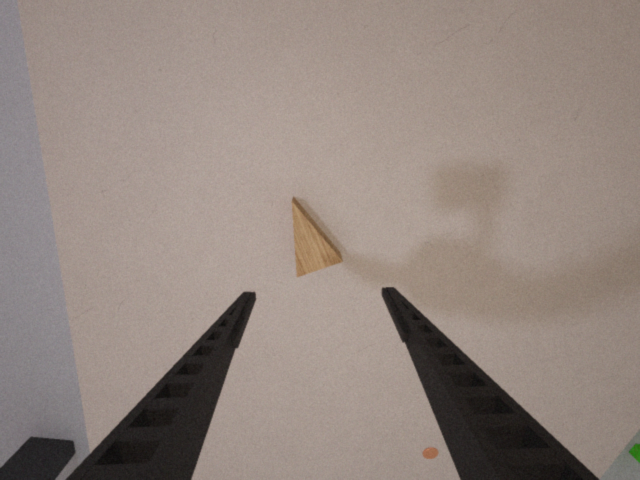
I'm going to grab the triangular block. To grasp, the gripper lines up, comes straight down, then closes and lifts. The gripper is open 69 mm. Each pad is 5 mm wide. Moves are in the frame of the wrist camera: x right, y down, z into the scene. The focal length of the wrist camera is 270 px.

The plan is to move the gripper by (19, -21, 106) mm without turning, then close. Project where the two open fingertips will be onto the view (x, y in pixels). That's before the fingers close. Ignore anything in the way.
(302, 249) and (375, 247)

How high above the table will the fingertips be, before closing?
9 mm

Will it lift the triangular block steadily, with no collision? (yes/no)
no

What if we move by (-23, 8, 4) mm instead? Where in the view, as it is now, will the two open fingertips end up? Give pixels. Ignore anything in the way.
(217, 307) and (339, 303)

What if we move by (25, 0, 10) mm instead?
(302, 291) and (419, 287)
